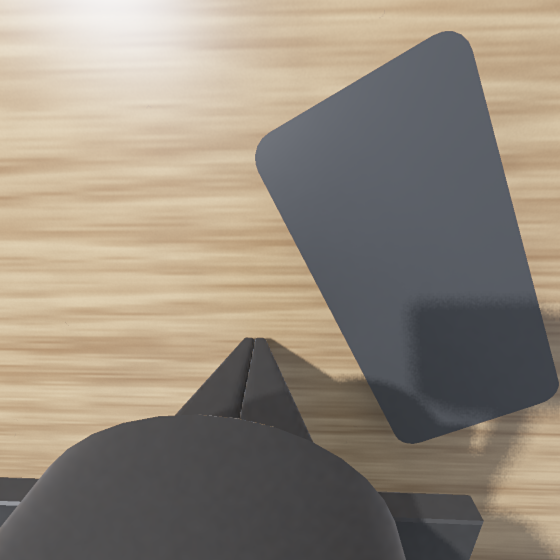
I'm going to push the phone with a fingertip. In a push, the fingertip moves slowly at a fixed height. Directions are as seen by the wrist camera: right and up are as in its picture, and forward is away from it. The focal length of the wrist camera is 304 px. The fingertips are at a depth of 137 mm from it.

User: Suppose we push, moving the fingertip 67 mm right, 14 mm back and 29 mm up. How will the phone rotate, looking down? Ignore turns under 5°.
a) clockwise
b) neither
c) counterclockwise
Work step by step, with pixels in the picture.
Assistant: The push goes from (255, 349) to (418, 286).
In the picture, it goes mostly right.
The center of mass is at (420, 283).
The push's line passes through the center of mass.
Pushing right, through the center of mass, slides it with almost no turn.
Answer: b

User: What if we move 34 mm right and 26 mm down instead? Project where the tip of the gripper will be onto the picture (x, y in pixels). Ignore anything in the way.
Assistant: (331, 408)
